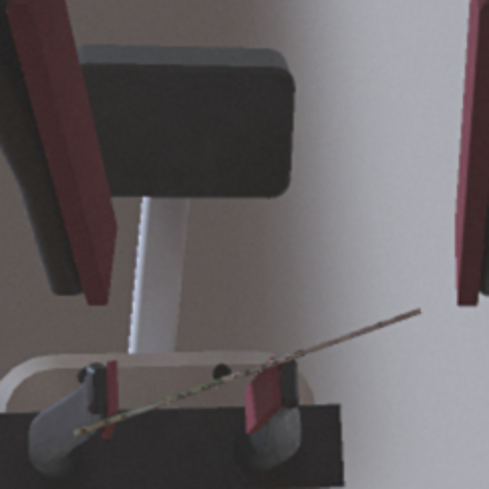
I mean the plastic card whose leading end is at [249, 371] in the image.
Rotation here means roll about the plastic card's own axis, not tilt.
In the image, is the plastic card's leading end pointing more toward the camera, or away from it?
Toward
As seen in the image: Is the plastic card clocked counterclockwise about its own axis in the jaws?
Yes
